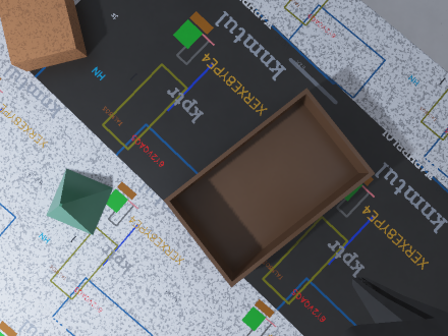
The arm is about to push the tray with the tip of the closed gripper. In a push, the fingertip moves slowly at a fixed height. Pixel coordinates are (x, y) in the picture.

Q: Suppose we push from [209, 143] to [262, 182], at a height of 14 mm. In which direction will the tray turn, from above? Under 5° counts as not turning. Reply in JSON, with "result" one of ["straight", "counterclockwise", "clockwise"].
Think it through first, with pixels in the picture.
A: In the picture, it goes mostly right.
The center of mass is at [267, 186].
The push's line passes through the center of mass.
Pushing right, through the center of mass, slides it with almost no turn.
Answer: {"result": "straight"}
